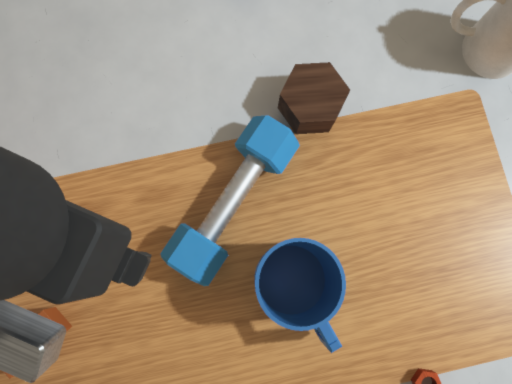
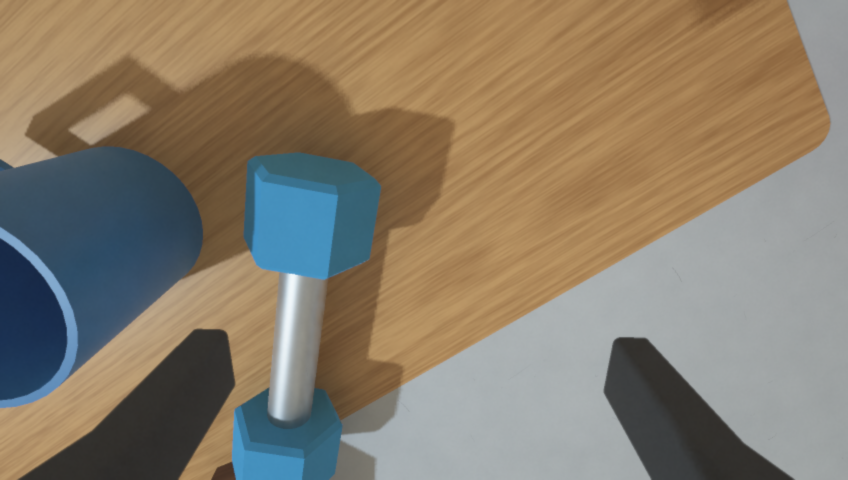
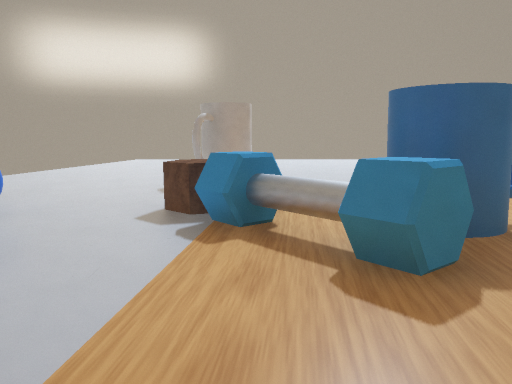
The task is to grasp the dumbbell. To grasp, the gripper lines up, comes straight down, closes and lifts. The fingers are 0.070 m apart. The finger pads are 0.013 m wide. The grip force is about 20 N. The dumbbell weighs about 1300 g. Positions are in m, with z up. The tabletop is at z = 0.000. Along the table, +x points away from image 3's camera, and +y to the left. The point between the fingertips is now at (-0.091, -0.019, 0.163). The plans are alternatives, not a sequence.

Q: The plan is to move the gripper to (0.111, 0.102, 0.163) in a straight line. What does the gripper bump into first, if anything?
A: Nothing

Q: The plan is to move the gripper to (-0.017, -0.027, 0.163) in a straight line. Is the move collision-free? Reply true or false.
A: true

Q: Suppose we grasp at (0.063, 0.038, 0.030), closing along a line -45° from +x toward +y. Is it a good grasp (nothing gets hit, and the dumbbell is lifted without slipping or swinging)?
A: No

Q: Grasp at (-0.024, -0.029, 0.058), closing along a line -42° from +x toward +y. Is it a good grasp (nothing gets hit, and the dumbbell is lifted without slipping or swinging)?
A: No

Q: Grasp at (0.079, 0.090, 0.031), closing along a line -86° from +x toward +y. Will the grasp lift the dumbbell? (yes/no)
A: no

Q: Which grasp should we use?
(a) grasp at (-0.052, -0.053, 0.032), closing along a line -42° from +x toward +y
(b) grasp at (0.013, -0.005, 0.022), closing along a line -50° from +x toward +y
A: (b)
